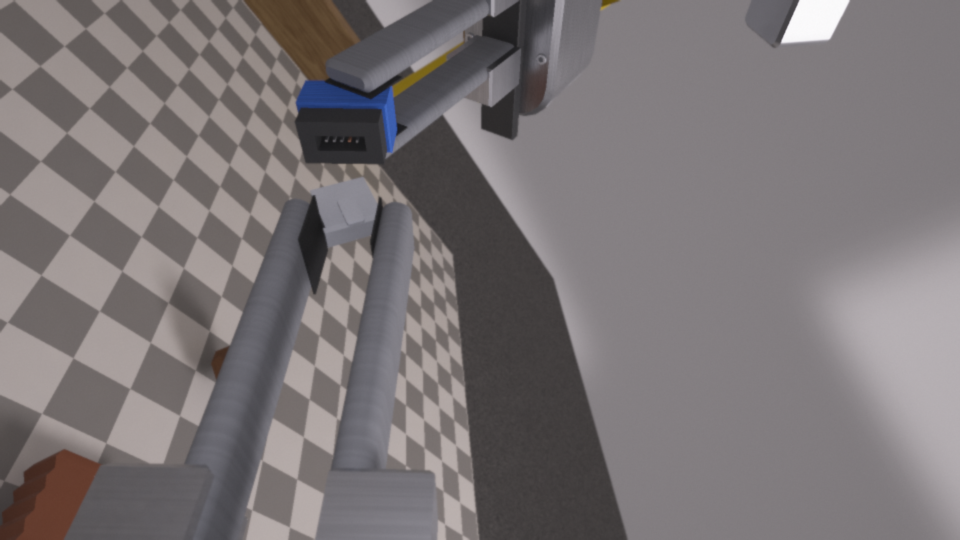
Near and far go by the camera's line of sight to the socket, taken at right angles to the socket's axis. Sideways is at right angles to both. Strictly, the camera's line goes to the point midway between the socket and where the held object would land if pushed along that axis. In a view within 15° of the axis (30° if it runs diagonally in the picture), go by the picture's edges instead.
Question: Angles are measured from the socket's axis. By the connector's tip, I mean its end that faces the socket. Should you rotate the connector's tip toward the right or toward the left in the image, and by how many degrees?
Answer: Toward the right, 25.9°
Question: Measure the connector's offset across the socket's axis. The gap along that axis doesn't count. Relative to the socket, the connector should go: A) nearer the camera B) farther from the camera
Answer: B
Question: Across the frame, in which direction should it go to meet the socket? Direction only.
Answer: left
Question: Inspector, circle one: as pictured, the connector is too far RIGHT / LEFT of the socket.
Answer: Right
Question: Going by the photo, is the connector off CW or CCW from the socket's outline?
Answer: It's off 2.4° CW.
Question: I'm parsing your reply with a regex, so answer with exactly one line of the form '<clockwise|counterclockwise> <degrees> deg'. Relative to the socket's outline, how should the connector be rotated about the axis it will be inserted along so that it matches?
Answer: counterclockwise 2.4 deg
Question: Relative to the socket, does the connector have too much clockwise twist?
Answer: Yes.
